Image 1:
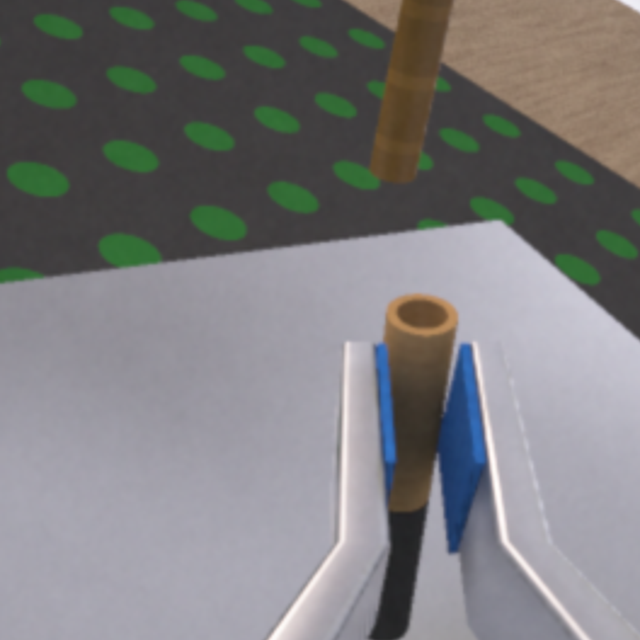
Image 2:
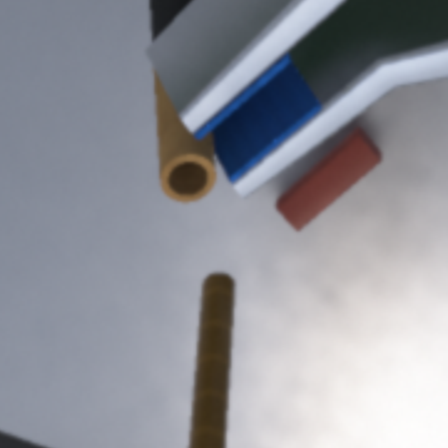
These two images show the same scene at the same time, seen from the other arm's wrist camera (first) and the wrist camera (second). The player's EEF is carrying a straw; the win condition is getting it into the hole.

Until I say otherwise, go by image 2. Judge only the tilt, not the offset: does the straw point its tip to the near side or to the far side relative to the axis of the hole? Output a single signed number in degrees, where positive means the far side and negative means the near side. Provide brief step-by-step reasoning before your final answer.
If it were straight, the straw would be seen about 44° from end-on
It's seen about 40° from end-on
Its back end leans 44 - 40 = 4° to the near side, so its tip points to the far side
So: 4

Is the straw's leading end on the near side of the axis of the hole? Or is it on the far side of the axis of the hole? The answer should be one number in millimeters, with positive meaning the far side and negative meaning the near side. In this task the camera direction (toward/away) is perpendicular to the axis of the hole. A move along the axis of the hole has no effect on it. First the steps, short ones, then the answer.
Image 2: tip at (218, 285), hole at (188, 179)
Image 1: tip at (392, 172), hole at (422, 313)
Let g be the gap along the axis, d the offset away from image 2's camera, and s the offset to the right in image 2
s ≈ 3.4 mm
In image 2 it looks 15.9 mm out along the axis: 0.63 g + 0.78 d - 0.01 s = 15.9
In image 1 it looks -5.4 mm across the axis (right is positive): -0.95 d - 0.31 s = -5.4
Solving: g = 19.6 mm, d = 4.6 mm
So: 4.6

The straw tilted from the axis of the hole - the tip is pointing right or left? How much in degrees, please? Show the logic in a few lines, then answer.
Tip at (218, 285)
30 mm back along its center line: (208, 429)
If it were straight, that would be at (232, 436)
The difference has a component of 23.3 px left
At about 7.06 px/mm, that's 23.3 / 7.06 = 3.3 mm
Its back end leans asin(3.3 / 30) = 6° that way, so its tip points right
So: Right, 6 degrees

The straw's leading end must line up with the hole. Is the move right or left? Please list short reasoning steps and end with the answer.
Tip at (218, 285), hole at (188, 179)
Gap along the axis ≈ 19.8 mm
Pushed straight in, it lands at (210, 199)
Its miss has a component of 21.2 px right
Scale that way ≈ 6.18 px/mm
Offset = 21.2 / 6.18 = 3.4 mm
So: Left
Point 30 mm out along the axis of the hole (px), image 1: (452, 83)
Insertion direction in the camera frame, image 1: [-0.01, 0.75, 0.66]
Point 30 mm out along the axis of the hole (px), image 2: (198, 315)
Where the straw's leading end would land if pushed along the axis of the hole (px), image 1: (378, 317)

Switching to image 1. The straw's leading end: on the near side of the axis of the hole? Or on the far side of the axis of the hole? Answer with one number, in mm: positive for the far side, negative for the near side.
-1.7

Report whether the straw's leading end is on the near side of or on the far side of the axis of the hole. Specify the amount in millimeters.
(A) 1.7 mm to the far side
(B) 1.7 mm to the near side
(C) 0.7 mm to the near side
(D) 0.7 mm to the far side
B

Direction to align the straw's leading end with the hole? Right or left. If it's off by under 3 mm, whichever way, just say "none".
Right

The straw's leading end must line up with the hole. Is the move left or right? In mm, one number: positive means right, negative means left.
5.4
